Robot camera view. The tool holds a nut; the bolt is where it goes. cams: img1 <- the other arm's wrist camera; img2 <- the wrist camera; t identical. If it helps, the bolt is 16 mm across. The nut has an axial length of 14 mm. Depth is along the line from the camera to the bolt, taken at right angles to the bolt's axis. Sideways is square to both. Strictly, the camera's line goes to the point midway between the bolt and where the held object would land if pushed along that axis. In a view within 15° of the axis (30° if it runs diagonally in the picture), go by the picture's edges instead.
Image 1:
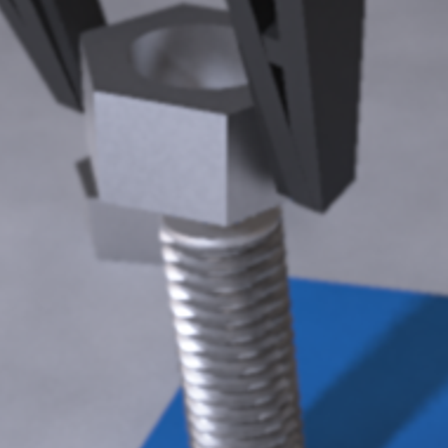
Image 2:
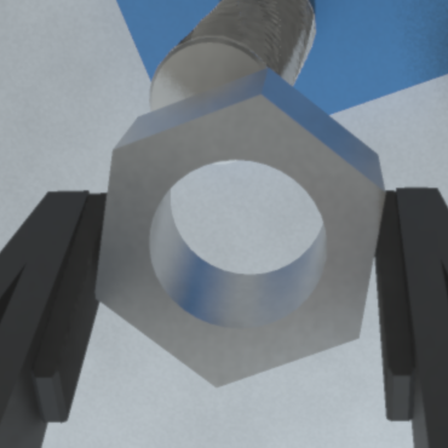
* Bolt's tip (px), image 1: [220, 210]
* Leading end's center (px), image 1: [205, 164]
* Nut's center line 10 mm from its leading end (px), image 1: [203, 85]
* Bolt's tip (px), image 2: [212, 103]
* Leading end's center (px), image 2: [248, 200]
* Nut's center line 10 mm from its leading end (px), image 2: [241, 232]
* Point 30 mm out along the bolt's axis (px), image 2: [149, 192]
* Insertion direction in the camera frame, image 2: [0.10, -0.25, 0.96]
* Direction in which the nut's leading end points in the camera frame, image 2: [0.02, -0.21, 0.98]
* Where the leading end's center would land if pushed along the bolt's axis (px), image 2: [263, 166]
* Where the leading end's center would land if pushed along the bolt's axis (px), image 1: [215, 249]

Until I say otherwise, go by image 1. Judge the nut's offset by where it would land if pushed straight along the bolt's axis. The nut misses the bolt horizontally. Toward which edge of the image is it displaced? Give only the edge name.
left

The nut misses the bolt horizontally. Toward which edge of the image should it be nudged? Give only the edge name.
right

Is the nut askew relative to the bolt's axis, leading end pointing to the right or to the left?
Left

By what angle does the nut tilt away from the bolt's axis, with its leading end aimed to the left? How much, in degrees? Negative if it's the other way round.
5

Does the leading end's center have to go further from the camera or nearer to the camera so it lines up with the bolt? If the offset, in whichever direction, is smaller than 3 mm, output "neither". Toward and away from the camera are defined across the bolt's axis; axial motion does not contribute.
Further

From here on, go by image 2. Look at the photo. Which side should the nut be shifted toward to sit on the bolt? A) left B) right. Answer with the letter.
A
